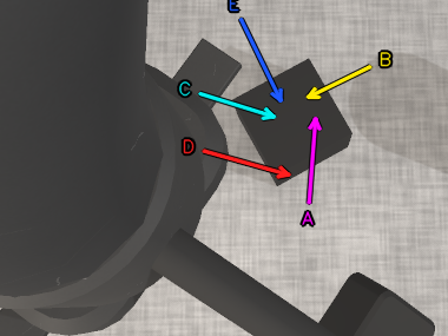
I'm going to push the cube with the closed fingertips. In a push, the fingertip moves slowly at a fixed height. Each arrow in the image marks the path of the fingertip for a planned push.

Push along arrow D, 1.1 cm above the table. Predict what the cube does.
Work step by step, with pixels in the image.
The push goes from (204, 151) to (288, 174).
In the image, it goes mostly right.
The center of mass is at (292, 124).
The push's line passes below the center of mass.
Pushing right, below the center of mass, turns it counterclockwise.
Answer: It slides, and turns counterclockwise by about 30° (seen from above).
